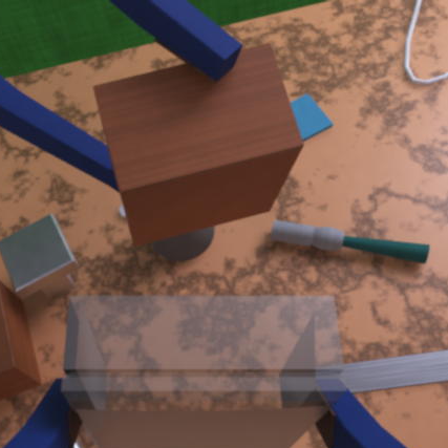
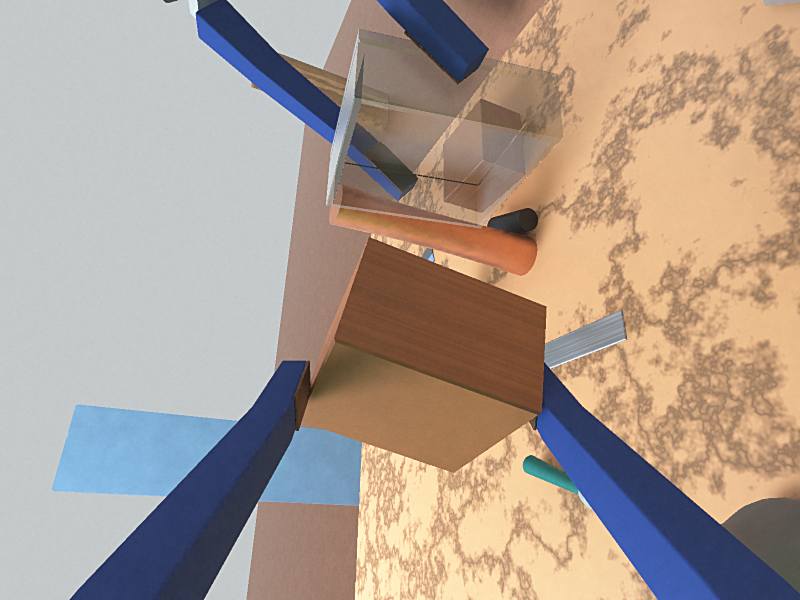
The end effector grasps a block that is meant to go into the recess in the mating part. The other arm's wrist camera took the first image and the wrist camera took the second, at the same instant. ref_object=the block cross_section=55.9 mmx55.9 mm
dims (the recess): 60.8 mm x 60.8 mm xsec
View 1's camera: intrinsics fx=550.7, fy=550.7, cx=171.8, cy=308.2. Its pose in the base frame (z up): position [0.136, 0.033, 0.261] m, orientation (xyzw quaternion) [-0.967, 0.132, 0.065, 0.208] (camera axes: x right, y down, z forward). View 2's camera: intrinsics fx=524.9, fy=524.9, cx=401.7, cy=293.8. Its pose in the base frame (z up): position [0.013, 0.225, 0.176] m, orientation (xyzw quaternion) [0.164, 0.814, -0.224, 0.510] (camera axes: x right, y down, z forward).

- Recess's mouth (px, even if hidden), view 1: (196, 342)
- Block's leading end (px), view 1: (207, 204)
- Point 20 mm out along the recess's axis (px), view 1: (195, 284)
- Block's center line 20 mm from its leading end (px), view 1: (192, 151)
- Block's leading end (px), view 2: (426, 319)
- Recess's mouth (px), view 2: (430, 176)
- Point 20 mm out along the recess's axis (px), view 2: (429, 227)
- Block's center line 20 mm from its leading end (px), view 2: (414, 371)
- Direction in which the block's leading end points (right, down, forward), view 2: [0.20, -0.77, 0.61]
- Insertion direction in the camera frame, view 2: [0.03, -0.94, 0.33]
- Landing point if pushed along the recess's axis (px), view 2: (427, 183)
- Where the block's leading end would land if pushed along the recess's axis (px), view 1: (212, 343)
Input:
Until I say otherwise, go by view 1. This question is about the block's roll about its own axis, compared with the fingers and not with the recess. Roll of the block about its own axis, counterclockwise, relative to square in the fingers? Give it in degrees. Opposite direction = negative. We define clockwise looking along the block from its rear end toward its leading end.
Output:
-18
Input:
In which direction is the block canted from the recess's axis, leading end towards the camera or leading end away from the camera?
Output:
Away
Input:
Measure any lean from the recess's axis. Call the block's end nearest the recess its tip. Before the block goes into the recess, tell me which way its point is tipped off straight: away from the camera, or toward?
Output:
Away
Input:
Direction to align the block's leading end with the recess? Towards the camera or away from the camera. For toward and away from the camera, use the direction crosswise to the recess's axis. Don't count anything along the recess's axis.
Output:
Towards
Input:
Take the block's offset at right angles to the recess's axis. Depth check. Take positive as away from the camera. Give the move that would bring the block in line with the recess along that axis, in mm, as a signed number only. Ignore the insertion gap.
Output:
-1
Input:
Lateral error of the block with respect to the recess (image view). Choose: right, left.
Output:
Right
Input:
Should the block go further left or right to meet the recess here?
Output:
left
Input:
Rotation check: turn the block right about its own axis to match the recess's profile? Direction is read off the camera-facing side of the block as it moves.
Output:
Yes
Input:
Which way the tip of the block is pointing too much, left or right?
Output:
It points too much to the right.
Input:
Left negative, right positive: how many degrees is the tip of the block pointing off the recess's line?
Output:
14°
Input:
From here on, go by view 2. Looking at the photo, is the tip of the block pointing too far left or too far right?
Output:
It's pointing too far right.
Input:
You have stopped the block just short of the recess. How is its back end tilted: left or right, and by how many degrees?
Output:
Left, 10°
